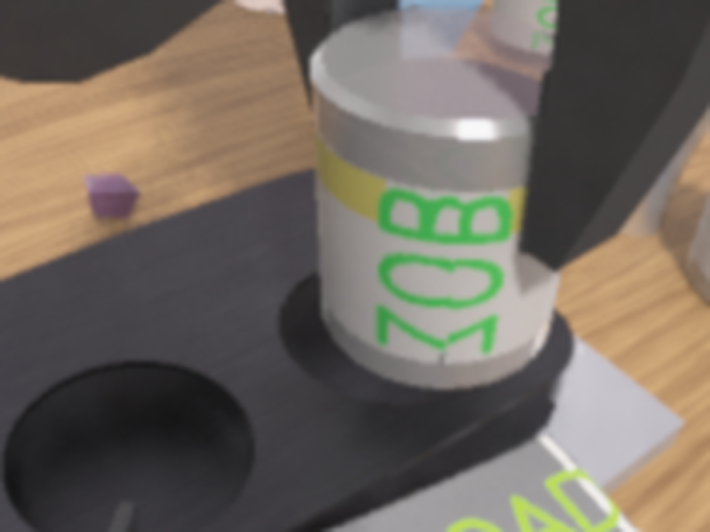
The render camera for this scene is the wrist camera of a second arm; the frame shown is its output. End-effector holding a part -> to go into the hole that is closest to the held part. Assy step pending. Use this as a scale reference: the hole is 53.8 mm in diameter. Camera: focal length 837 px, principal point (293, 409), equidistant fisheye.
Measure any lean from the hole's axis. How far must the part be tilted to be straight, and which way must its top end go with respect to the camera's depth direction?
4 degrees, top end away from the camera
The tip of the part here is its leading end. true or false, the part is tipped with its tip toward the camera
false
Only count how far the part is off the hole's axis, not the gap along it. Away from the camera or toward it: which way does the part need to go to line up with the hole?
away
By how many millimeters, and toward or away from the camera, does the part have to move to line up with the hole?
8 mm away from the camera.
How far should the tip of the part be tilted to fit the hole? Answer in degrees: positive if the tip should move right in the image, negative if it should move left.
-4°
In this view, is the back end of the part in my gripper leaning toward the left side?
Yes
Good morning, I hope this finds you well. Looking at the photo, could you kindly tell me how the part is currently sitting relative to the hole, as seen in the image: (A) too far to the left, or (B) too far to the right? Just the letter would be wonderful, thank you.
B
